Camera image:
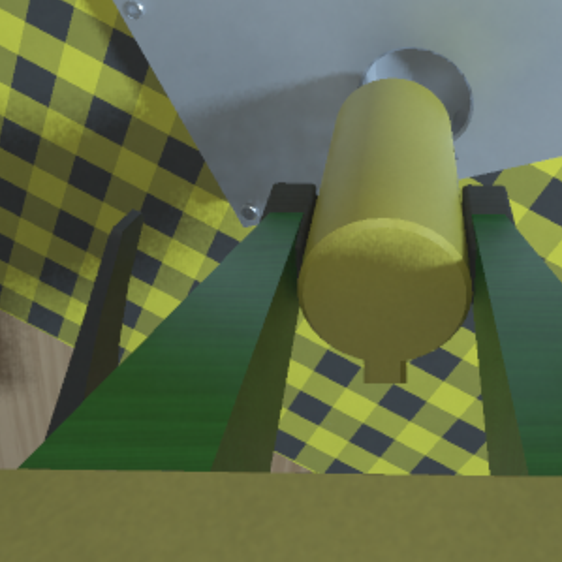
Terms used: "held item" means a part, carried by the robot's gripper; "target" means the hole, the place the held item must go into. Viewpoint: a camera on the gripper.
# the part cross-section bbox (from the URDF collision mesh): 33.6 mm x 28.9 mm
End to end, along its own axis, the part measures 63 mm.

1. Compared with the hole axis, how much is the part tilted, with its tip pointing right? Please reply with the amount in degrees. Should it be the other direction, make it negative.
-8

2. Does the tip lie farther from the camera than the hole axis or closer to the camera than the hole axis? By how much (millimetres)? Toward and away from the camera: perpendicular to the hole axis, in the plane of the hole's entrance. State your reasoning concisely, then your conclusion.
Tip at (393, 130), hole at (414, 101)
Gap along the axis ≈ 11.9 mm
Pushed straight in, it lands at (402, 107)
Its miss has a component of 10.8 px farther from the camera
Scale that way ≈ 3.25 px/mm
Offset = 10.8 / 3.25 = 3.3 mm
Final answer: Farther, 3.3 mm

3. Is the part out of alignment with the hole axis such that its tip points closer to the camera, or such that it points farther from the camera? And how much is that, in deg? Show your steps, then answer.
Tip at (393, 130)
50 mm back along its center line: (387, 249)
If it were straight, that would be at (336, 266)
The difference has a component of 31.2 px closer to the camera
At about 4.07 px/mm, that's 31.2 / 4.07 = 7.7 mm
Its tail end leans asin(7.7 / 50) = 9° that way, so its tip points farther from the camera
Final answer: Farther, 9°

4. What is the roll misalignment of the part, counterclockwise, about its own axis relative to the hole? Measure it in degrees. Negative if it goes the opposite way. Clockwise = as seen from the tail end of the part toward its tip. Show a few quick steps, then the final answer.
Across its tip, its midline runs from (340, 129) to (446, 130)
Matched to the hole, that would run from (344, 147) to (442, 112)
So it's rolled about 22° clockwise
Final answer: -22

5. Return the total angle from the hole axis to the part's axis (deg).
12°
